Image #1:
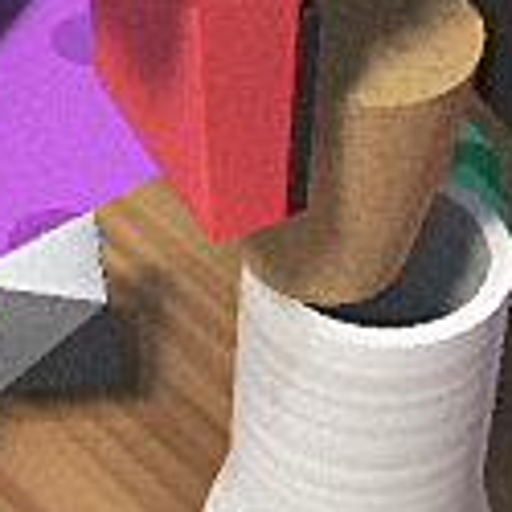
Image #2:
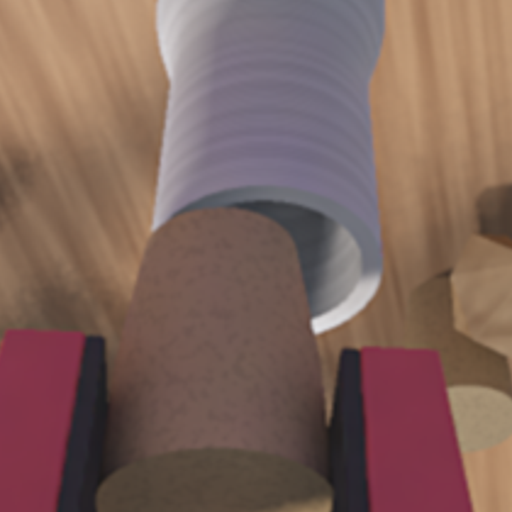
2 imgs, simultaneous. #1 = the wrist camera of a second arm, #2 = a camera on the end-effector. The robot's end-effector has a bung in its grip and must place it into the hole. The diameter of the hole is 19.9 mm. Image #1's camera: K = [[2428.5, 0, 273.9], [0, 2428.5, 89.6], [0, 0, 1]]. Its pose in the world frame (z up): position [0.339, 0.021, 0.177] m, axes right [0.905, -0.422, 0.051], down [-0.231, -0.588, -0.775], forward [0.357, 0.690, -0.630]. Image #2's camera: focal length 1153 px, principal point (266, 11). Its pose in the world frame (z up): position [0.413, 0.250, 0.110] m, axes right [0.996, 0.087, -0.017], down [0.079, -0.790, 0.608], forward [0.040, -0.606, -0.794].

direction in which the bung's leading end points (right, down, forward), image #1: [-0.12, 0.73, 0.67]
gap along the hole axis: 0.8 mm
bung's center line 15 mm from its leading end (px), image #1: (342, 116)
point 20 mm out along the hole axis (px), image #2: (261, 442)
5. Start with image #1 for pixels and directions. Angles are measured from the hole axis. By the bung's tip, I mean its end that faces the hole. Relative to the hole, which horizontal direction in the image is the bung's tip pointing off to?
Left
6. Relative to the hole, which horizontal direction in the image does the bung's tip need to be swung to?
Right
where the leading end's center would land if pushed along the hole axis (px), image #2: (220, 249)
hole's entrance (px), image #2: (265, 267)
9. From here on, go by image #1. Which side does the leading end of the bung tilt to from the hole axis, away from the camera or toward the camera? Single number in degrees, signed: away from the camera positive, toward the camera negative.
3
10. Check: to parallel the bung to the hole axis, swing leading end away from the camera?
no
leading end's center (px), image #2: (220, 255)
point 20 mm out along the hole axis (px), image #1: (397, 72)
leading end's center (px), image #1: (319, 240)
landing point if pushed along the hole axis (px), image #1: (318, 246)
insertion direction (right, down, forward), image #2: [0.02, -0.61, 0.79]
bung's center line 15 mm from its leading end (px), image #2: (217, 391)
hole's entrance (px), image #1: (378, 249)
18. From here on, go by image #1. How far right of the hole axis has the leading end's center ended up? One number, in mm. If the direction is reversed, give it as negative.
-5.3
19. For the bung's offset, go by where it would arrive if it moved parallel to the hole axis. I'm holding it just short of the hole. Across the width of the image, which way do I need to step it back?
To the right.
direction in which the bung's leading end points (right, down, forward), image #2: [-0.01, -0.67, 0.74]
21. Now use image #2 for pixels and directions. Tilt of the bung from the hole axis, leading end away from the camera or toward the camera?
toward
